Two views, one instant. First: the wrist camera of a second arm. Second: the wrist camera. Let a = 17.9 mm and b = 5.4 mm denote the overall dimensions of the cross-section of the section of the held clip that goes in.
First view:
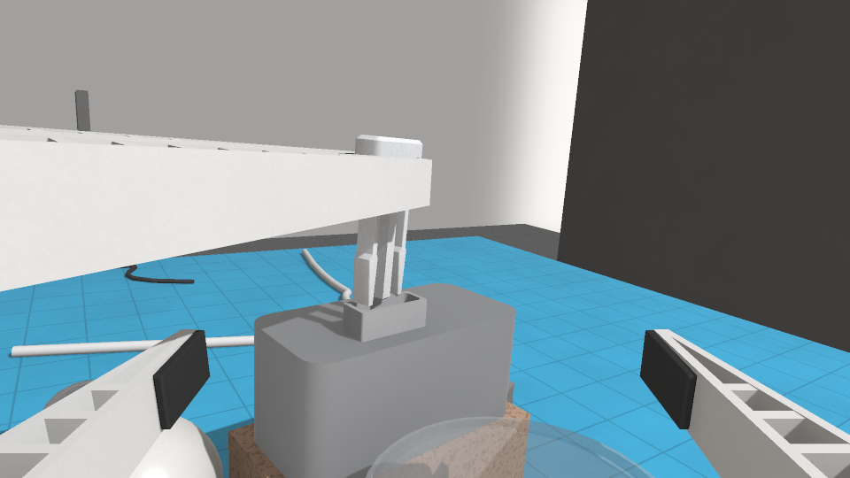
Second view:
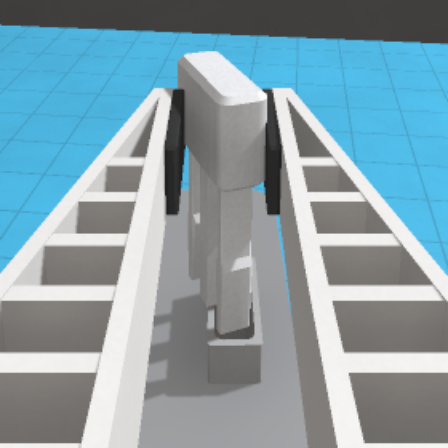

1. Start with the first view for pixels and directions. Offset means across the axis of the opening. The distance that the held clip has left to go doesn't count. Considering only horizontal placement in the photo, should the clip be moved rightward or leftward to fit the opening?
It should be moved rightward.
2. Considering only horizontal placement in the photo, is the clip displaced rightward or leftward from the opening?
It's displaced leftward.
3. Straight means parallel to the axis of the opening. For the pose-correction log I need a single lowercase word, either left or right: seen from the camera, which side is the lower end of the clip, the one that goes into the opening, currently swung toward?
left
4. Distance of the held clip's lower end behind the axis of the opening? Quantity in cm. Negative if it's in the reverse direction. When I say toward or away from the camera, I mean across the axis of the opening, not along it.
0.2
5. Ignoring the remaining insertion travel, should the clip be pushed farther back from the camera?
No.
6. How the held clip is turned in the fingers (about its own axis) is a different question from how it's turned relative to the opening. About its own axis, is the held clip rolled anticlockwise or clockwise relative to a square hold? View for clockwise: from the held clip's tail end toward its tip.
anticlockwise
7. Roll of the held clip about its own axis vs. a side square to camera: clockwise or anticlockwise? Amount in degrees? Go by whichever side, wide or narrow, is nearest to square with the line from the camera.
clockwise, 31.9°
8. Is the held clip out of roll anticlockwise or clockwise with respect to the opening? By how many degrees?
anticlockwise, 20.8°
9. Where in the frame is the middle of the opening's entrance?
(386, 301)
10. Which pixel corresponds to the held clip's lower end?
(377, 297)
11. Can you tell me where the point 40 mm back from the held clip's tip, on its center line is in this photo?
(390, 148)
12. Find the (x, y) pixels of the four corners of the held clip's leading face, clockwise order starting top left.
(351, 301), (385, 289), (401, 293), (369, 306)
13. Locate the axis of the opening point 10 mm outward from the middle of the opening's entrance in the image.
(388, 265)
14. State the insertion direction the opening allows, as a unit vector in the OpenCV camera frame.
[-0.06, 0.98, 0.20]
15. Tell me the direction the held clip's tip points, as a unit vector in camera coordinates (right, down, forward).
[-0.10, 0.98, 0.18]
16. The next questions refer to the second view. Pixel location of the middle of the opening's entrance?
(233, 297)
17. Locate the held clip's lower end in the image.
(217, 299)
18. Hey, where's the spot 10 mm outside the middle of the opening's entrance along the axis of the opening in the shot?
(233, 249)
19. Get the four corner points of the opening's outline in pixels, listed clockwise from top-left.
(214, 261), (249, 260), (255, 339), (214, 339)
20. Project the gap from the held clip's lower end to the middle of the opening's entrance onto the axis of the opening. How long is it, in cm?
0.0 cm
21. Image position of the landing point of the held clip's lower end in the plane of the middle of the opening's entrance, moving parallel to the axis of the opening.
(217, 301)
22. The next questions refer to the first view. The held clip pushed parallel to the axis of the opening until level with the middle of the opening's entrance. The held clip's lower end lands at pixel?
(377, 298)
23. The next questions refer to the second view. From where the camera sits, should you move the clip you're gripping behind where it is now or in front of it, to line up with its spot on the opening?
Behind
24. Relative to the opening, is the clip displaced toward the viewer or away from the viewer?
Toward the viewer
